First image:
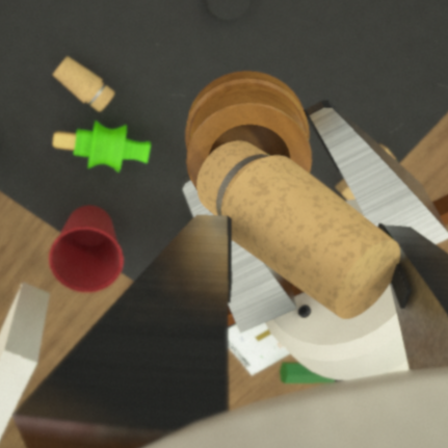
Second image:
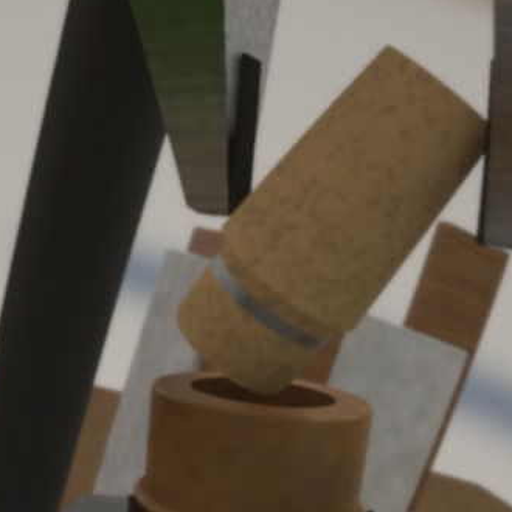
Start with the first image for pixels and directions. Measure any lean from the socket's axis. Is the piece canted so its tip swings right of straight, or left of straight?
Left
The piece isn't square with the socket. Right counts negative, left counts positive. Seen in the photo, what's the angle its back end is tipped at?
-34°
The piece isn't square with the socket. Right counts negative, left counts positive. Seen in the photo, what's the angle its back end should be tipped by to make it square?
34°
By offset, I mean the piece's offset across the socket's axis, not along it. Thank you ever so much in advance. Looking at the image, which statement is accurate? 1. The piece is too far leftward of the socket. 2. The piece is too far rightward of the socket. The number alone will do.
1
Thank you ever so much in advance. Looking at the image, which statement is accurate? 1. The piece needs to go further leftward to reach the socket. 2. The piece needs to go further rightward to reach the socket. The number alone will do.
2
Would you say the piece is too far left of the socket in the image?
Yes
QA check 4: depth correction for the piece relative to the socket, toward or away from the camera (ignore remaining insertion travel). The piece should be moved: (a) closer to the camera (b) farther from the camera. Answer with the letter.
a
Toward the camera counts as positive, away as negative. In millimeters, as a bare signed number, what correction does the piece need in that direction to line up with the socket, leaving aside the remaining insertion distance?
0.8
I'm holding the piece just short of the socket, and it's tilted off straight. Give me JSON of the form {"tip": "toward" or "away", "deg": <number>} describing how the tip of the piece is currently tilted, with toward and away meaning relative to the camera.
{"tip": "toward", "deg": 4}
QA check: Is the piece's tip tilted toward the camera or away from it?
The tip is tilted 4° toward the camera.
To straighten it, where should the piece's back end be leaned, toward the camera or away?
It should be leaned toward the camera.
